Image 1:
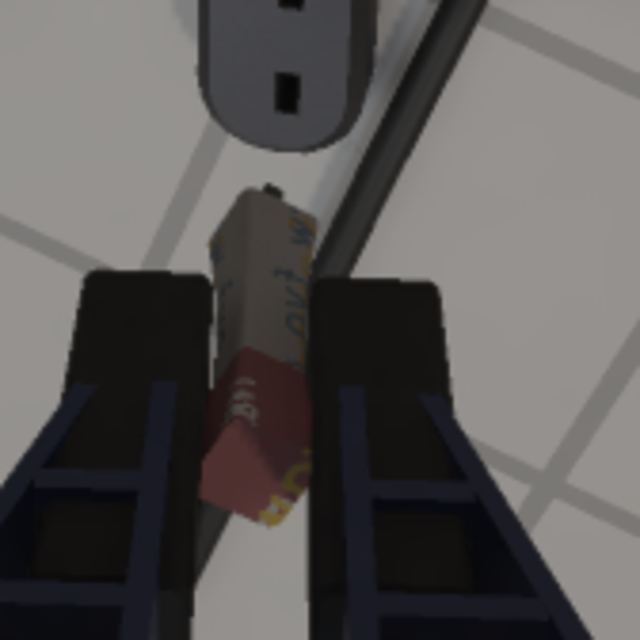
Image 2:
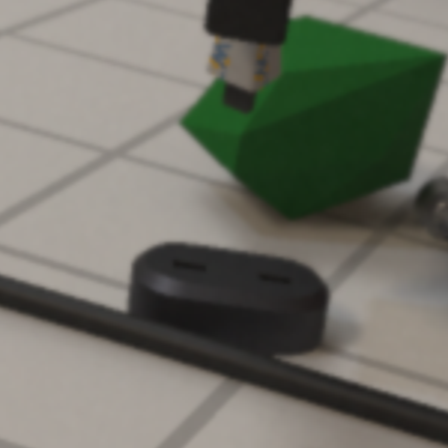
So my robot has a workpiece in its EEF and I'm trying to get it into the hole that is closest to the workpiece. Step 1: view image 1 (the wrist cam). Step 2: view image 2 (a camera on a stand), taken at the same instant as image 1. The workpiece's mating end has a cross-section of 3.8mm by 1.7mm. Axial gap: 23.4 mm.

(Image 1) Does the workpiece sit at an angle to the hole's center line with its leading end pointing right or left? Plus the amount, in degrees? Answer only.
11° left
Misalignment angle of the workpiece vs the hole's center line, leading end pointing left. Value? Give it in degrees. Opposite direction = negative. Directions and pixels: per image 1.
11
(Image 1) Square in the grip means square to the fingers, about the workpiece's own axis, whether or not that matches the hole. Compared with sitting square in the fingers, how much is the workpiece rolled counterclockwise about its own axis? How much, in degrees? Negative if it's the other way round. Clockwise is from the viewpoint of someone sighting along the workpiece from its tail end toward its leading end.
-27
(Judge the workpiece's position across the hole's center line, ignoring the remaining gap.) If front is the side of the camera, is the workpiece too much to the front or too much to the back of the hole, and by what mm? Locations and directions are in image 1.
Too much to the front, 3.7 mm.
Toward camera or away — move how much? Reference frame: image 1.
3.7 mm away from the camera.
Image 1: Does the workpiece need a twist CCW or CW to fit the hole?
It needs a 27° twist CCW.
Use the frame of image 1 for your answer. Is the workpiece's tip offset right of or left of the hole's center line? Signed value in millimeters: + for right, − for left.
1.7
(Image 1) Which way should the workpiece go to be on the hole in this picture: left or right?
left
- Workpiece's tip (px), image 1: (264,201)
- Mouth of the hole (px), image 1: (287,93)
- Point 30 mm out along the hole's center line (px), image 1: (216,271)
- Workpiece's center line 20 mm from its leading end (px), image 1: (259,349)
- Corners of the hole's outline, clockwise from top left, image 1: (277,73), (298,76), (297,113), (276,110)
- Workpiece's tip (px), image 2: (237,107)
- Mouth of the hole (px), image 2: (190,265)
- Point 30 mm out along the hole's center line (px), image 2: (221,46)
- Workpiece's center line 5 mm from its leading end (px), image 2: (243,71)
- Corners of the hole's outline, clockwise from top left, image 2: (175,260), (206,264), (205,270), (174,266)
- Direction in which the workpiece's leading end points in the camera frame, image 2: [-0.16, 0.72, 0.68]
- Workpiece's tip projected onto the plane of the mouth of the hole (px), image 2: (212,276)
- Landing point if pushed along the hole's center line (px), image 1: (314,69)
